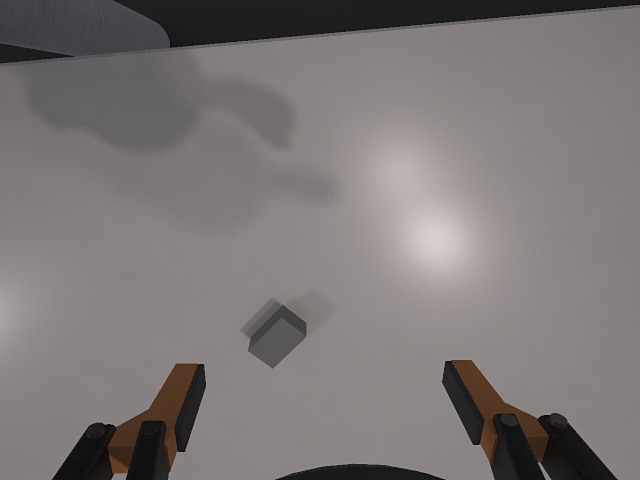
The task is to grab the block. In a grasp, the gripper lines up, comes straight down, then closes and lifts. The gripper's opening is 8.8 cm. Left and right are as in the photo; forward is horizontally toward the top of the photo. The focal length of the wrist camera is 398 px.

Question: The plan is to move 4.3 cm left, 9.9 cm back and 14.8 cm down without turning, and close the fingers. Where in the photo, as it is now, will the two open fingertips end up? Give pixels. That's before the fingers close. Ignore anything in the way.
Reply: (204, 355) and (315, 354)

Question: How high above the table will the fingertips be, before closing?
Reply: 1.3 cm

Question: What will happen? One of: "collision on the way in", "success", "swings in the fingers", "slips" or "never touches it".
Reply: slips

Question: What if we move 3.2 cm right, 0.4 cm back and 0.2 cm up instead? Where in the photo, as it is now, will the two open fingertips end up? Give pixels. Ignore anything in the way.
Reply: (294, 385) and (527, 381)

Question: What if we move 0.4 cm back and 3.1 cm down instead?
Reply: (221, 335) and (419, 333)

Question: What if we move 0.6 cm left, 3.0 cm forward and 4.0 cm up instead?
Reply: (130, 383) and (485, 377)

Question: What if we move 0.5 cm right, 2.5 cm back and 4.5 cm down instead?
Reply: (241, 354) and (418, 352)
